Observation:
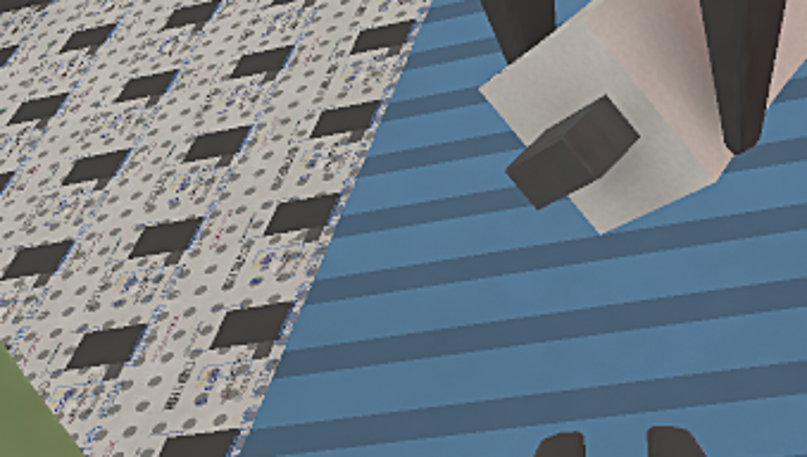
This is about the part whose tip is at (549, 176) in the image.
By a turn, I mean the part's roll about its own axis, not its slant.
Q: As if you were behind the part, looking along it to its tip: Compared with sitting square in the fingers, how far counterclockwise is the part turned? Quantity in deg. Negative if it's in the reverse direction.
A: -27
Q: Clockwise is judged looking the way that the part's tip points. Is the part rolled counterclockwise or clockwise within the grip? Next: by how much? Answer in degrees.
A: 27° clockwise
